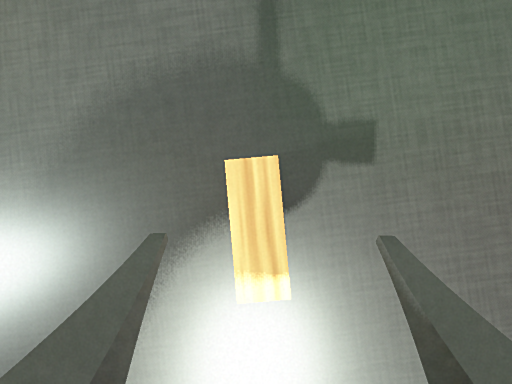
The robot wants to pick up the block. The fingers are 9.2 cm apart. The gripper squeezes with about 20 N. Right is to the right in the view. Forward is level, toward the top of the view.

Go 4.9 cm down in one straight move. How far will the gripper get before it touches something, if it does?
All the way
